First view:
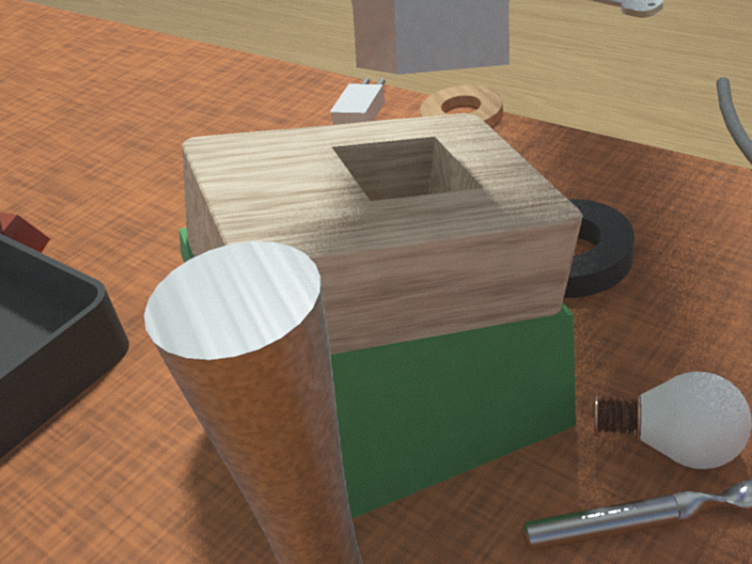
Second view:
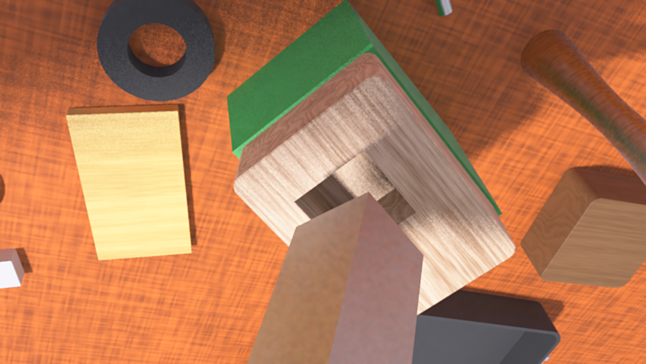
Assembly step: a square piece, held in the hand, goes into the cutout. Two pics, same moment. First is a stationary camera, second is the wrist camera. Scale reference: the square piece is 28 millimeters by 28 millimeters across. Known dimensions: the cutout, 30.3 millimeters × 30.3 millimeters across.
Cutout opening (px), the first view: [405, 166]
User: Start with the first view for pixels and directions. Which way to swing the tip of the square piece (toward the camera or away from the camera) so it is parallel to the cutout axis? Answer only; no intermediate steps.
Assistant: Away
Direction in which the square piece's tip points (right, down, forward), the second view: [0.21, -0.61, 0.76]
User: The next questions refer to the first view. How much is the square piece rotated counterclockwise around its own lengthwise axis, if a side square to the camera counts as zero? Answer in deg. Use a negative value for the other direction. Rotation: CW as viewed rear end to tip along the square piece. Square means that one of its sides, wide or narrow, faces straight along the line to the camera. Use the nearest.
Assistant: 23
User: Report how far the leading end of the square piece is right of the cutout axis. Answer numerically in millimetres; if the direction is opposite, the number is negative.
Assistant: 3.5
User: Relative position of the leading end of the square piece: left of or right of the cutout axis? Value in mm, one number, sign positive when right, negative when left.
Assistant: 3.5
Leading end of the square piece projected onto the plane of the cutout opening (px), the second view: [353, 198]
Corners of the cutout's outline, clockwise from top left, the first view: [330, 146], [434, 136], [483, 187], [370, 201]
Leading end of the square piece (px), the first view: [430, 66]
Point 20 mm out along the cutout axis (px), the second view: [360, 237]
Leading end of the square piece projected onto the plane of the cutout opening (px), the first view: [418, 167]
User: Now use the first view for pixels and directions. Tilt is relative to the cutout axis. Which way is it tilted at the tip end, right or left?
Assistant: right
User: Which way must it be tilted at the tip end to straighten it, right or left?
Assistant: left
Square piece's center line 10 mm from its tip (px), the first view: [428, 23]
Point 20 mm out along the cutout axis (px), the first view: [412, 93]
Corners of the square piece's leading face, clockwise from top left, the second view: [295, 226], [368, 191], [423, 255], [350, 283]
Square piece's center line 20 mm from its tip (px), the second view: [347, 290]
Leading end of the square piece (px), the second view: [359, 240]
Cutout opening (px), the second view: [355, 206]
